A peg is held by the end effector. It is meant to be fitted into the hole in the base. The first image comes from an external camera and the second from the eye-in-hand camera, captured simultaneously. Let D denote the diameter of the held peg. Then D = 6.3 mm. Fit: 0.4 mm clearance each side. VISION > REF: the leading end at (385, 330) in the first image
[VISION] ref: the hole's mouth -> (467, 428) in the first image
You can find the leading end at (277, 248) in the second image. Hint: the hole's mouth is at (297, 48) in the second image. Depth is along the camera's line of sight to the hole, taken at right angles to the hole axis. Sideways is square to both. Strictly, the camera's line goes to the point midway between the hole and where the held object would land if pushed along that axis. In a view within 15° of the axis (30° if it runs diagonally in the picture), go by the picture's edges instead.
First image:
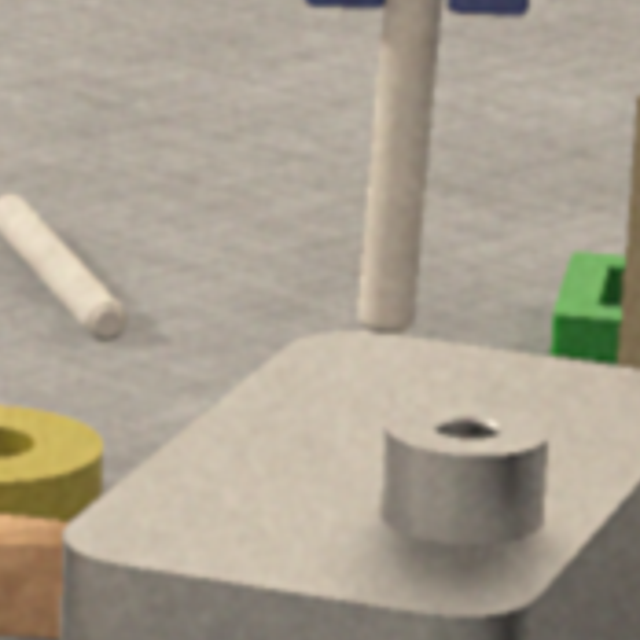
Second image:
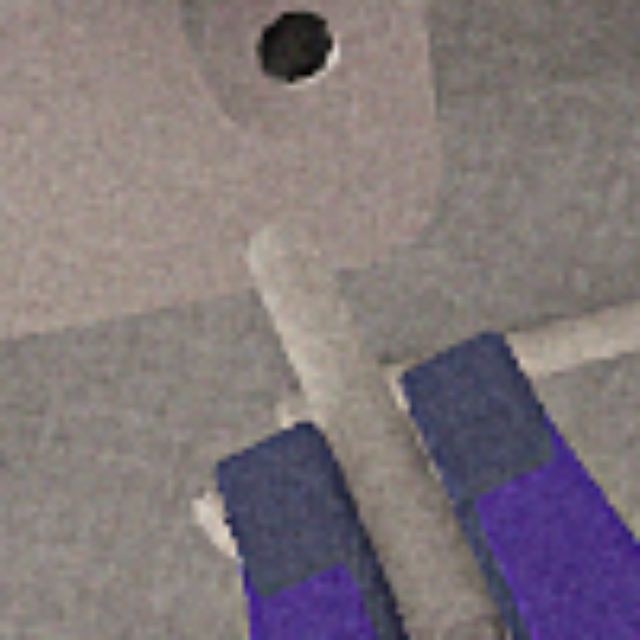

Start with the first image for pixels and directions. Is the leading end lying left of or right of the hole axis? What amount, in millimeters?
left, 9.8 mm
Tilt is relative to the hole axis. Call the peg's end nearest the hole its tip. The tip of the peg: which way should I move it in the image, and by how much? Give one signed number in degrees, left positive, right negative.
-2°
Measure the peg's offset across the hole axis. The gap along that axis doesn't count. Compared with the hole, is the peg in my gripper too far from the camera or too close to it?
It's too close to the camera.
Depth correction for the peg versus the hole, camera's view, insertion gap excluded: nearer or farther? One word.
farther
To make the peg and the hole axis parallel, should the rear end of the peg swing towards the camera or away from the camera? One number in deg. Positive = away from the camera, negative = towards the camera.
-3
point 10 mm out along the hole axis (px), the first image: (472, 344)
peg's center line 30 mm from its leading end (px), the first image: (407, 62)
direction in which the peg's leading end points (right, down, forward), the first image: [-0.07, 0.95, 0.32]
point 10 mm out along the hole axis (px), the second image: (320, 92)
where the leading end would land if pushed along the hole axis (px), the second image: (248, 178)
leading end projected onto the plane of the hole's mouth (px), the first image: (379, 452)
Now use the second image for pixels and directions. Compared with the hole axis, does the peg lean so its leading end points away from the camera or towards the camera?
away
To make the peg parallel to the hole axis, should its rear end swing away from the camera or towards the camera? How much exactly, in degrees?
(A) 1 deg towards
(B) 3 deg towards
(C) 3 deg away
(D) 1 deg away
C
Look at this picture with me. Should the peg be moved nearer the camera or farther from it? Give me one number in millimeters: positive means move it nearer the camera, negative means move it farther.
+10.4 mm
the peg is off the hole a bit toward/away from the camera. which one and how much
away, 10.4 mm
